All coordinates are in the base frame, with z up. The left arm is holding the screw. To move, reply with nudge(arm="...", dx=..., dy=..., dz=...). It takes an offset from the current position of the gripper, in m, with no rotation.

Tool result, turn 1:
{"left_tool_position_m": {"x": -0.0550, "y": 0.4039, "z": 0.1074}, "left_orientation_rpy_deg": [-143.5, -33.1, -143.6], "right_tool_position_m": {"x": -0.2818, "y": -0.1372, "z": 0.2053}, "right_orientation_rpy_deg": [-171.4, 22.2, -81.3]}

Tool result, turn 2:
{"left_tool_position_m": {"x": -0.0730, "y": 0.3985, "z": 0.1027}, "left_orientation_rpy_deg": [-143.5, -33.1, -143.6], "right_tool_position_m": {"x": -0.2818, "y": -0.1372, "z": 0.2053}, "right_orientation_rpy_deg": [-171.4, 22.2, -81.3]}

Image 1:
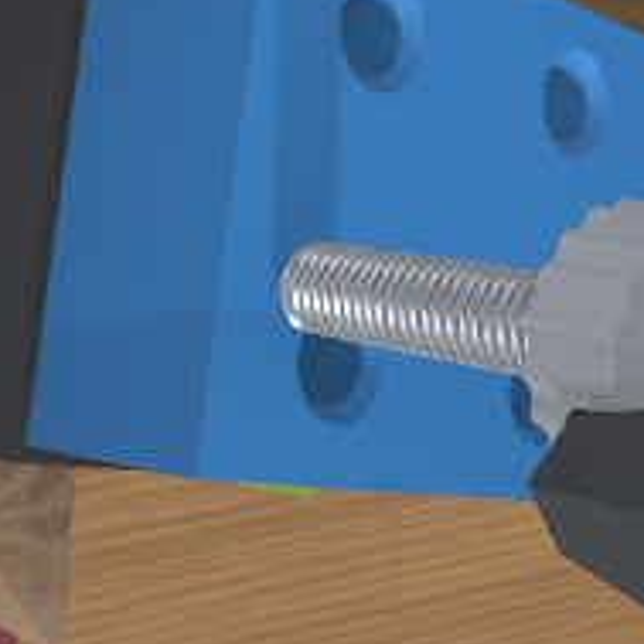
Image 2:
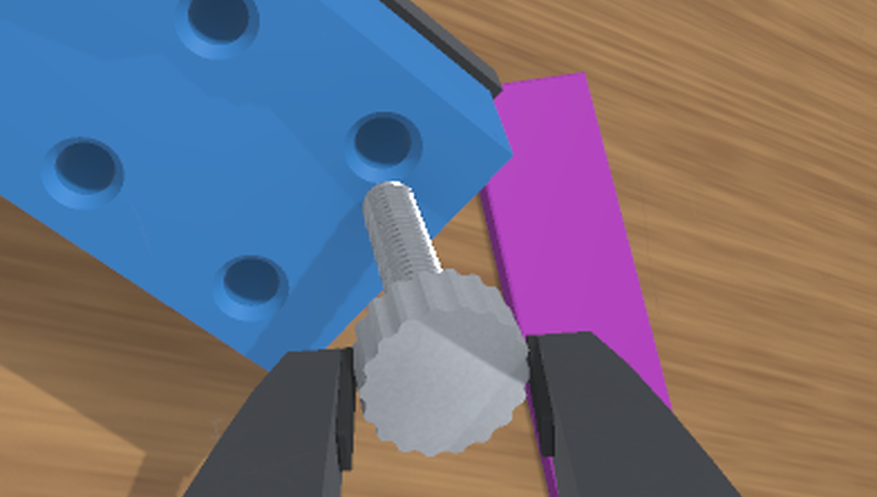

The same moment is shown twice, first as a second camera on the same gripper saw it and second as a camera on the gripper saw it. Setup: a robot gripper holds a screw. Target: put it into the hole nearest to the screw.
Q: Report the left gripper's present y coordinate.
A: 0.3985

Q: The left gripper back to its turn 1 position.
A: nudge(arm="left", dx=0.0180, dy=0.0054, dz=0.0047)

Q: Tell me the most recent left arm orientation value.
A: [-143.5, -33.1, -143.6]
